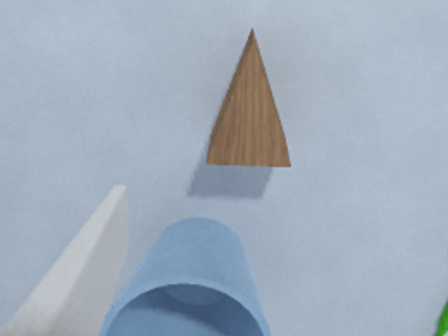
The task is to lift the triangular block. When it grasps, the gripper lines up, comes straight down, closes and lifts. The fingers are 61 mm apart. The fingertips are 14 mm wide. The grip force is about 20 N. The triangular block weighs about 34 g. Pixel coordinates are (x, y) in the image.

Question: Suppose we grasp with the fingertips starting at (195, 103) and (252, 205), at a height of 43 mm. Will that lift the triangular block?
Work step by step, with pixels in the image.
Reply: Way in: clear.
Between the pads: nothing. They close 4 mm short of it.
Answer: No.
